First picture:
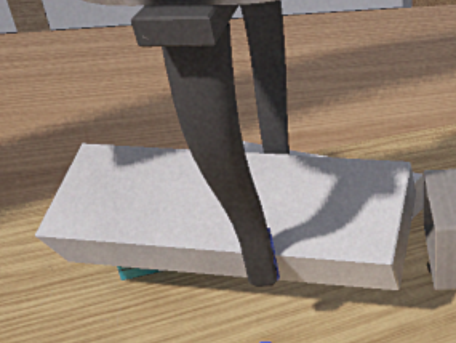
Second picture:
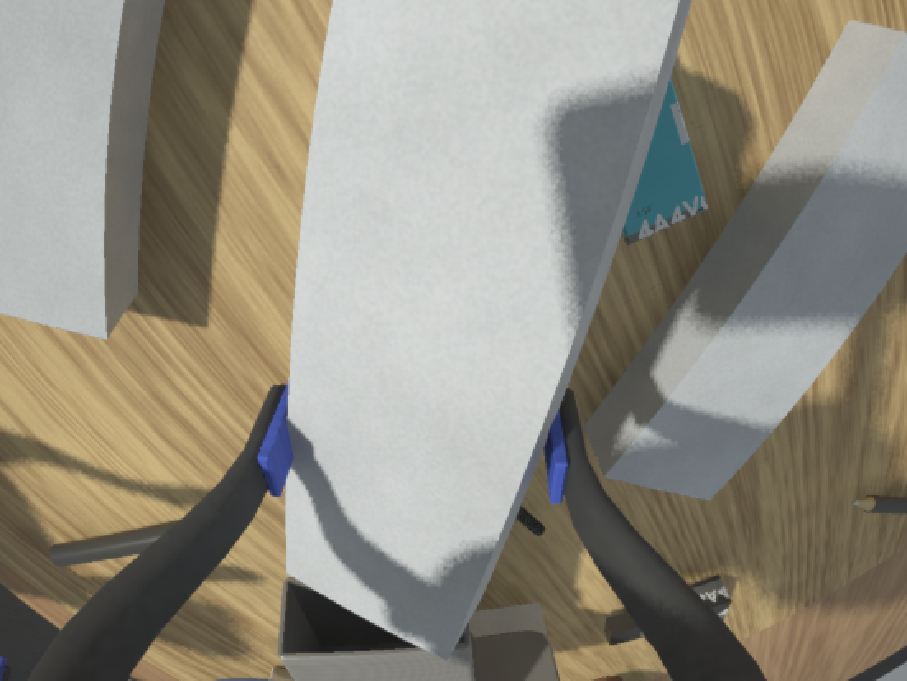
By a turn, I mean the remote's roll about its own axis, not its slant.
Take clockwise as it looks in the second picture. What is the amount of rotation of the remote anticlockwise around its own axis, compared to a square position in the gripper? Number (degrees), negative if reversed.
-23

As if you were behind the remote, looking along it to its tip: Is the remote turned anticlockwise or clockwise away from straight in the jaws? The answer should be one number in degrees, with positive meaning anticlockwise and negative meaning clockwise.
-23

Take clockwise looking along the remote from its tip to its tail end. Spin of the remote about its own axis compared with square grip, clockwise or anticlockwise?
anticlockwise
